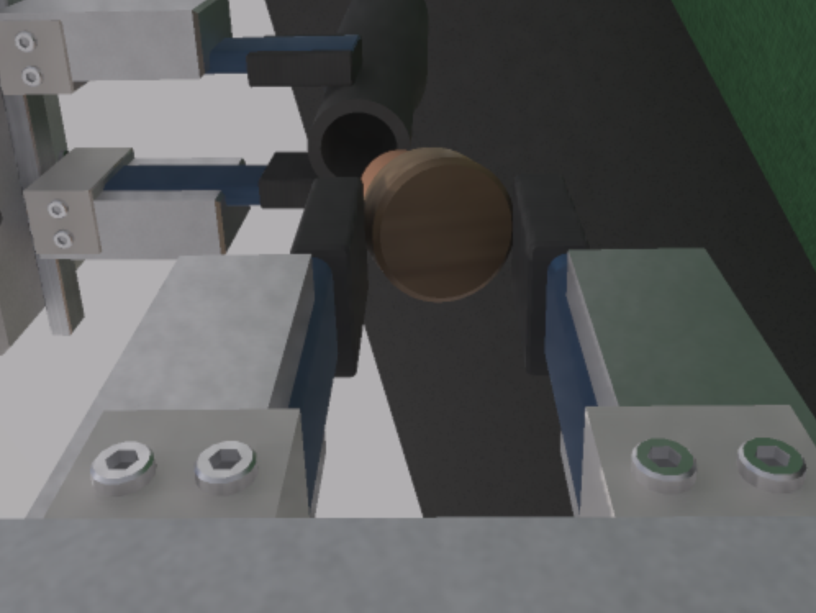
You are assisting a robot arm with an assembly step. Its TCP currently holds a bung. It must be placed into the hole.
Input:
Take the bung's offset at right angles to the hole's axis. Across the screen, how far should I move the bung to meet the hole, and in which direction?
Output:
9 mm to the left

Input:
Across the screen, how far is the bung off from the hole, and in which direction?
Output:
9 mm to the right

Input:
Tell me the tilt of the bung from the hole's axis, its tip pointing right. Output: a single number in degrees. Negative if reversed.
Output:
-14

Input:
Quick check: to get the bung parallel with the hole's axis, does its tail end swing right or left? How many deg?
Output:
14° left

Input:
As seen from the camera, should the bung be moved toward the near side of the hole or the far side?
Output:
far

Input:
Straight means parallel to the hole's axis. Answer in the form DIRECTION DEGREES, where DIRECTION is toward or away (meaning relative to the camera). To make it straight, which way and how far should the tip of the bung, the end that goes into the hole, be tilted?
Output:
toward 13

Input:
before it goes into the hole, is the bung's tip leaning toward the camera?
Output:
no
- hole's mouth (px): [359, 148]
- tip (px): [399, 190]
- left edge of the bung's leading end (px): [359, 185]
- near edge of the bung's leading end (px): [403, 150]
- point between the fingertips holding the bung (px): [438, 234]
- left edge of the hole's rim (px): [320, 142]
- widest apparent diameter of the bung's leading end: 82 px
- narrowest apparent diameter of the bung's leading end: 77 px
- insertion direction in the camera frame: [0.03, -0.36, 0.93]
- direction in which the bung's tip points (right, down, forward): [-0.25, -0.18, 0.95]
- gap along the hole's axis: 32 mm
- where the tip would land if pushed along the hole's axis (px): [404, 134]
